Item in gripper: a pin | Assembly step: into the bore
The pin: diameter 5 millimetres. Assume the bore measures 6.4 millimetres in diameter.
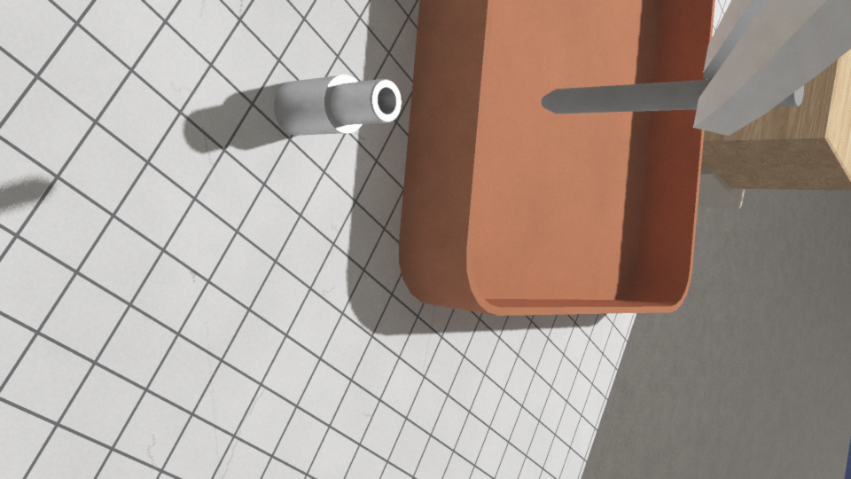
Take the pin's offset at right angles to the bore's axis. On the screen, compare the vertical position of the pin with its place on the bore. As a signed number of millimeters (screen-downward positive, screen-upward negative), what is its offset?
+2.8 mm

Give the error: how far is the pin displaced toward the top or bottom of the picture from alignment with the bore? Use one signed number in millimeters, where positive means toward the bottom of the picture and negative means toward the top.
+2.8 mm

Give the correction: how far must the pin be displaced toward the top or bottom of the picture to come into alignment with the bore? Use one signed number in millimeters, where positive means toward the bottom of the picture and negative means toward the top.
-2.8 mm

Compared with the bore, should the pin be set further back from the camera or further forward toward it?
Further forward

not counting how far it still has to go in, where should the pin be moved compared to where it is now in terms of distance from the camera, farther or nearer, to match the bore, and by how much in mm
nearer, 1.3 mm
